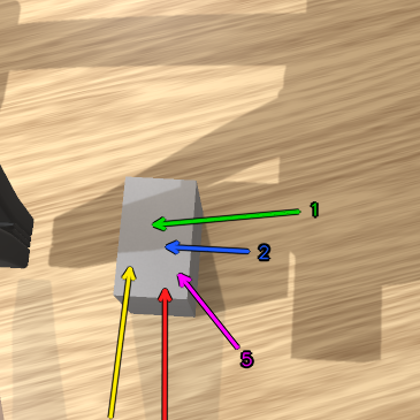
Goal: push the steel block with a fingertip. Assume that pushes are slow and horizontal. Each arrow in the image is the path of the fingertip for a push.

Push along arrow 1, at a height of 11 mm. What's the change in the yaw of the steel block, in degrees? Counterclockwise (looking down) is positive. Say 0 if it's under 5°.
25

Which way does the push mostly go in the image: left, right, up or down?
left
